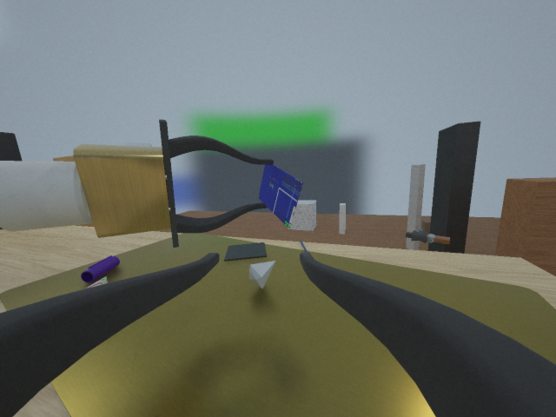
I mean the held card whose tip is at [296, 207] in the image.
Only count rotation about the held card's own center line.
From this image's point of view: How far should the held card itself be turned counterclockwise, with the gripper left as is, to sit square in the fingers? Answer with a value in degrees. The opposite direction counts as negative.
6

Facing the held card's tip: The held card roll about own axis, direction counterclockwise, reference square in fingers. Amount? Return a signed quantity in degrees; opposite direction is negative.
-6

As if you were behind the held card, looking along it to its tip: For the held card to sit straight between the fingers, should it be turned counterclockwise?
no

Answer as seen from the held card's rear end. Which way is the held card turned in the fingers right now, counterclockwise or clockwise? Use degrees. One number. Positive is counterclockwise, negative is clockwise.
6
